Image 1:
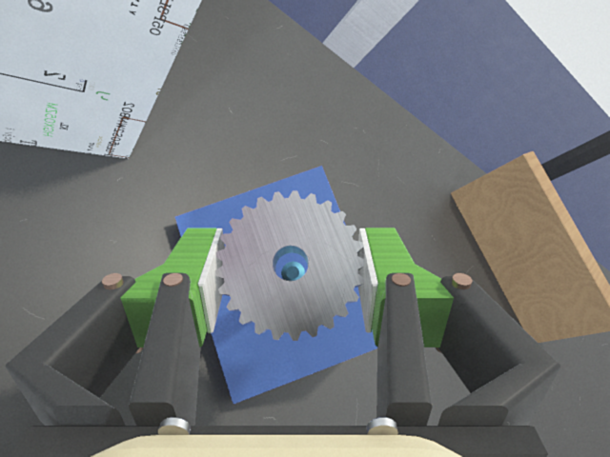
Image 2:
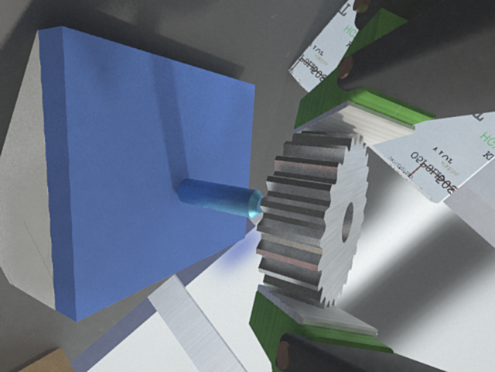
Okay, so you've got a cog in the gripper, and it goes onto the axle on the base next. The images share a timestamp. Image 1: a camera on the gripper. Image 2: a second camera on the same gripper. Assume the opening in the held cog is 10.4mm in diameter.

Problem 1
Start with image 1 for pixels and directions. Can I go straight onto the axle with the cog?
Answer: Yes. It's lined up and straight, so push it straight on.
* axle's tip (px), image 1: [292, 272]
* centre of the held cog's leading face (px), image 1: [291, 268]
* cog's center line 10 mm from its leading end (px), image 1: [290, 264]
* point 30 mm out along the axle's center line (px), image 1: [289, 260]
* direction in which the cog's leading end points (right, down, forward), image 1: [-0.01, 0.20, 0.98]
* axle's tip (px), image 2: [261, 205]
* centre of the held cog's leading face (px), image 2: [295, 211]
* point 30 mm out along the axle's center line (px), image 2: [369, 226]
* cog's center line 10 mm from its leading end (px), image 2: [331, 219]
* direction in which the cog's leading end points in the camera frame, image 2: [-0.85, -0.16, 0.50]
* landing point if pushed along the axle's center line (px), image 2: [261, 205]
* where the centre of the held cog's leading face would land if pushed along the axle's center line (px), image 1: [292, 272]
